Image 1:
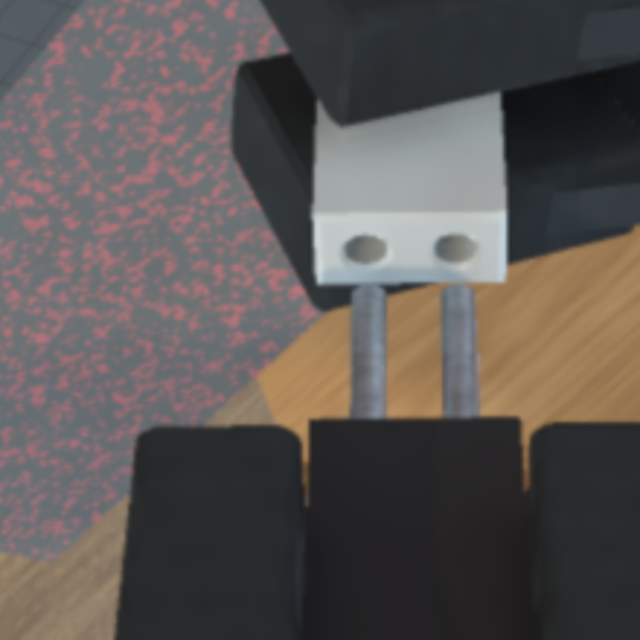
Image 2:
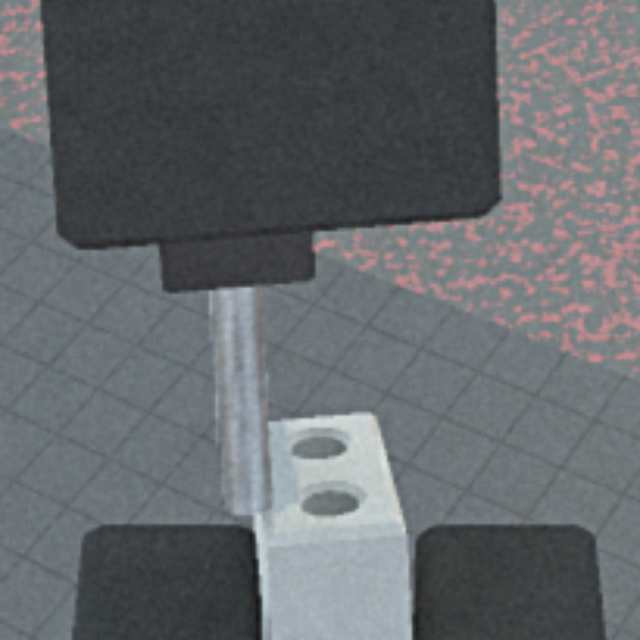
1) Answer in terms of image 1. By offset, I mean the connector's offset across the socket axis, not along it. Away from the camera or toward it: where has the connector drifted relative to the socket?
Away from it

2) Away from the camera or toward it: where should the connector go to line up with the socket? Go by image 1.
Toward it

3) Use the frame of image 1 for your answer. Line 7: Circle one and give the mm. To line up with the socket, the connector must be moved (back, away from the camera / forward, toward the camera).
Forward, toward the camera, 3.4 mm
